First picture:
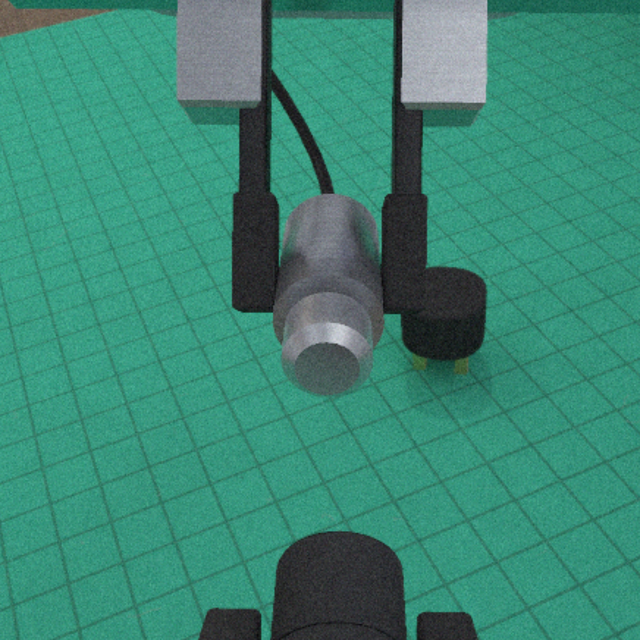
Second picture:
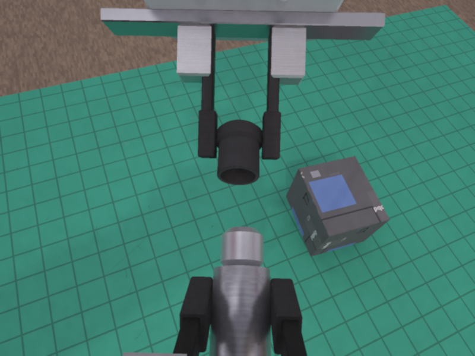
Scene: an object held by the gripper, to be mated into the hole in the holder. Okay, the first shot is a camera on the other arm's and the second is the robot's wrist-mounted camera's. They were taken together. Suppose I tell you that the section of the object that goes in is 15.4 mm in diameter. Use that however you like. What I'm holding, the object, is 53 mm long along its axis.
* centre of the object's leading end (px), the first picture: (326, 369)
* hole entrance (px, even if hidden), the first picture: (339, 571)
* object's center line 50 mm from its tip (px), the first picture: (331, 229)
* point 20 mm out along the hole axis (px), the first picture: (341, 474)
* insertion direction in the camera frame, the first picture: [-0.02, 0.63, -0.77]
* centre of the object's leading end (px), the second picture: (242, 230)
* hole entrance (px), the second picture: (238, 176)
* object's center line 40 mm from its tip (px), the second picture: (240, 352)
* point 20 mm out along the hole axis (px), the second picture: (236, 219)
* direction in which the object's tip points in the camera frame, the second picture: [0.02, -0.92, 0.38]
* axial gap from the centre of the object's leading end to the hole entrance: 29.2 mm
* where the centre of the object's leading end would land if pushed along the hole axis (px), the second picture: (244, 160)
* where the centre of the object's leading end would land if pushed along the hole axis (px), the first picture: (322, 503)
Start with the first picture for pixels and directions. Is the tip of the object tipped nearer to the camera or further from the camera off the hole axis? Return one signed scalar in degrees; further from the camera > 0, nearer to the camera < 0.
-2.8
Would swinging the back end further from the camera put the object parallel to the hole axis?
no
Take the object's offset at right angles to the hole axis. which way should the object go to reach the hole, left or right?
right
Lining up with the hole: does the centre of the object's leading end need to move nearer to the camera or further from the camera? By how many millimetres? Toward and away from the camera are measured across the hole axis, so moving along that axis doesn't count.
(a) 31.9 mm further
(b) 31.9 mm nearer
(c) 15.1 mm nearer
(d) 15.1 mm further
d
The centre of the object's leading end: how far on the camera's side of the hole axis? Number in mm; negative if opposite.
15.1
